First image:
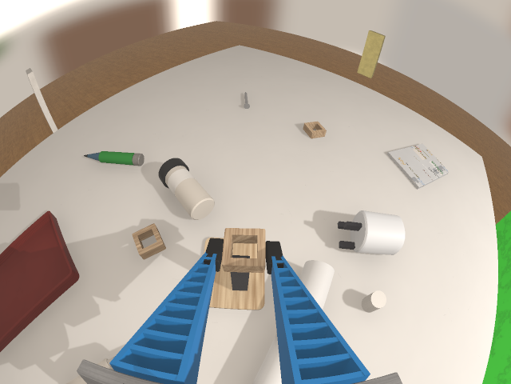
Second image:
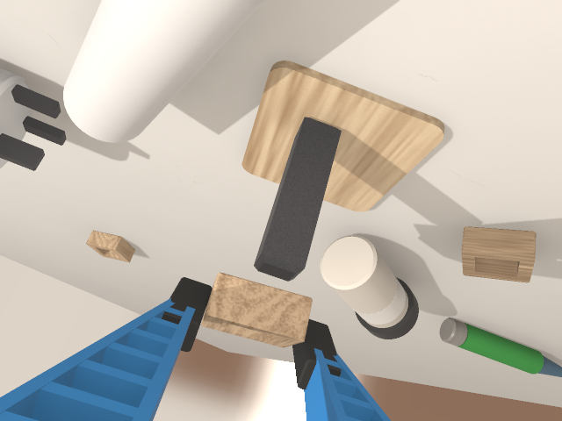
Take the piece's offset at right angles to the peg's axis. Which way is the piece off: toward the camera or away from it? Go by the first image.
Away from the camera, 4 mm.
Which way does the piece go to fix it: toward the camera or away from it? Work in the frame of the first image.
Toward the camera, 4 mm.
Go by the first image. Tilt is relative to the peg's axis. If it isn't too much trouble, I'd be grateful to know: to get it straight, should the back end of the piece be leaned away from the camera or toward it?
Toward
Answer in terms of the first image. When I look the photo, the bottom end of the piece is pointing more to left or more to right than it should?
right
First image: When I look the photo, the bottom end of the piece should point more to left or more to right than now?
left
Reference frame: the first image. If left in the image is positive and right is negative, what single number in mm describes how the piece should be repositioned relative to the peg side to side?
+3 mm
